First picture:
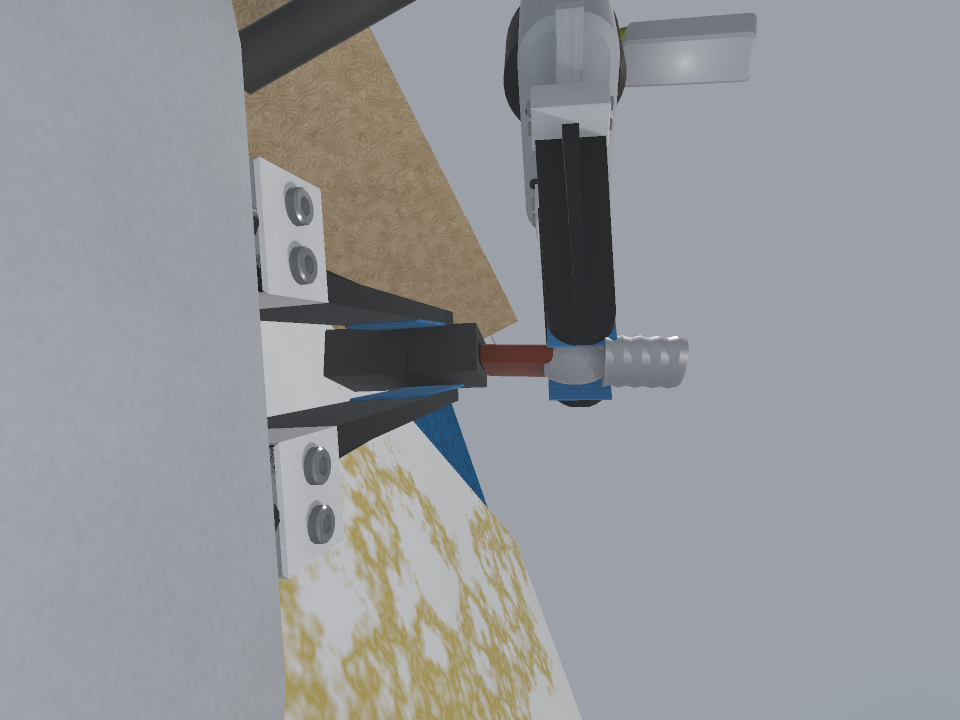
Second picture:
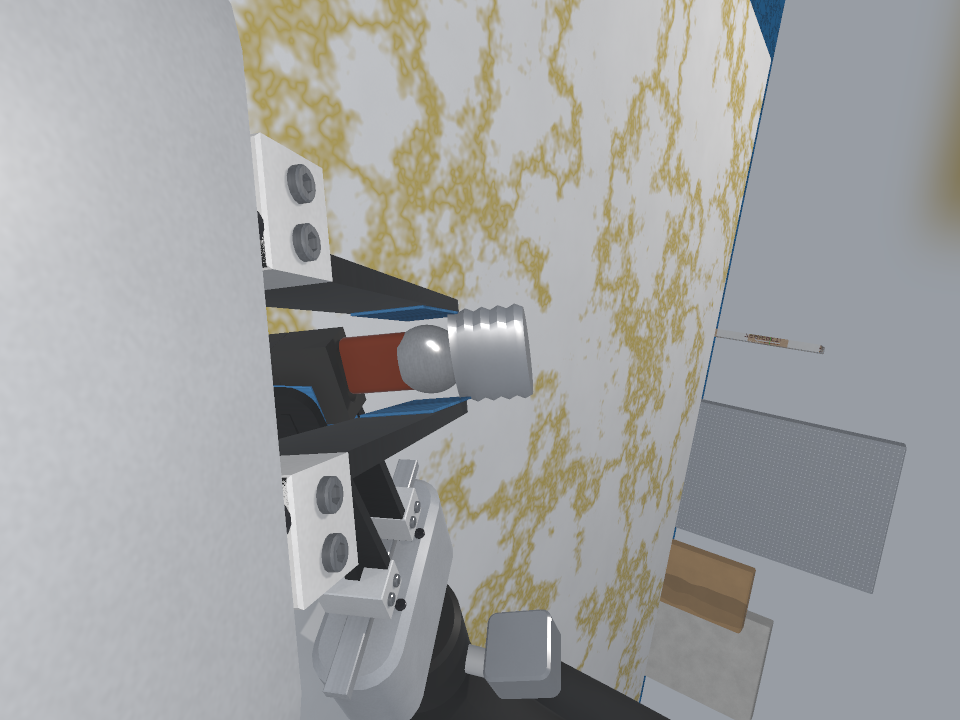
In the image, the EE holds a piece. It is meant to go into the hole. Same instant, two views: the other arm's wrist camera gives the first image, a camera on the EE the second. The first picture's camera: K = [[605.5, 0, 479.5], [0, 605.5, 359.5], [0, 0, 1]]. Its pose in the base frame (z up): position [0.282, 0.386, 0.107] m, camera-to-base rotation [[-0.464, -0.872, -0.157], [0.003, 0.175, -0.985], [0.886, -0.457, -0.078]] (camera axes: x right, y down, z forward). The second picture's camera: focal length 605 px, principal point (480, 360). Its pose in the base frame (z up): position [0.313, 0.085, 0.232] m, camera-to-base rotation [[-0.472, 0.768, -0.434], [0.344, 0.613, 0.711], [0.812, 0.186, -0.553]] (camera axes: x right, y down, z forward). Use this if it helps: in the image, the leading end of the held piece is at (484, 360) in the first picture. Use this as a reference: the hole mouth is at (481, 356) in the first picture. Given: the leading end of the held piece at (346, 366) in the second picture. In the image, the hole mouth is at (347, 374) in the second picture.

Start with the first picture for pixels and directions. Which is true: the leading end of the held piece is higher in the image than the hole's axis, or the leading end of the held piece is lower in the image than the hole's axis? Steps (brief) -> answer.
Tip at (484, 360), hole at (481, 356)
Gap along the axis ≈ 0.5 mm
Pushed straight in, it lands at (483, 360)
Its miss has a component of 3.7 px toward the bottom of the picture
Scale that way ≈ 3.33 px/mm
Offset = 3.7 / 3.33 = 1.1 mm
Answer: Lower
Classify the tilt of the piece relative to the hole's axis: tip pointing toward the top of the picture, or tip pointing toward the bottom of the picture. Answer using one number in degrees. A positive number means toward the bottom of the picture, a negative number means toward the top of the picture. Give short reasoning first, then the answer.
Tip at (484, 360)
50 mm back along its center line: (655, 363)
If it were straight, that would be at (654, 353)
The difference has a component of 9.2 px toward the bottom of the picture
At about 3.43 px/mm, that's 9.2 / 3.43 = 2.7 mm
Its back end leans asin(2.7 / 50) = 3° that way, so its tip points toward the top of the picture
Answer: -3
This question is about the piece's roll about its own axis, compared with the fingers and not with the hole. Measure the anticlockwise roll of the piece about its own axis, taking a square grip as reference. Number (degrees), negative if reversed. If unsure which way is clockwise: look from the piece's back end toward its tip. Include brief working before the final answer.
Across its tip, its midline runs from (484, 368) to (485, 352)
Square in the fingers, that would run from (483, 367) to (485, 354)
So it's rolled about 21° anticlockwise
Answer: 21
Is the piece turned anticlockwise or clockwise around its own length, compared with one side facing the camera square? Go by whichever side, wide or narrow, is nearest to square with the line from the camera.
Clockwise
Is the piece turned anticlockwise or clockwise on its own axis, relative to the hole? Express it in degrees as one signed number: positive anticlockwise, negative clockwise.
-6
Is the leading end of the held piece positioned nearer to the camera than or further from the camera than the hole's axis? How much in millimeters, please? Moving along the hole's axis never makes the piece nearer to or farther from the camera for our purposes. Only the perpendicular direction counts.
Further, 2.5 mm
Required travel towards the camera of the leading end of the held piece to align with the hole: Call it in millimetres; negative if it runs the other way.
2.5
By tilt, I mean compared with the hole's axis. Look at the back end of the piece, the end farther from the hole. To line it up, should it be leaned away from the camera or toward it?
Away
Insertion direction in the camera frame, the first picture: [-0.99, 0.04, 0.11]
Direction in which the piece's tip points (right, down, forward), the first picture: [-0.99, -0.01, 0.16]
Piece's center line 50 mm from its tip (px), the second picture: (505, 353)
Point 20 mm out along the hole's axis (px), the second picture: (406, 370)
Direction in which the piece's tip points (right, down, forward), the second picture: [-0.98, 0.08, 0.18]
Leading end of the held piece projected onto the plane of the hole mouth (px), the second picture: (345, 366)
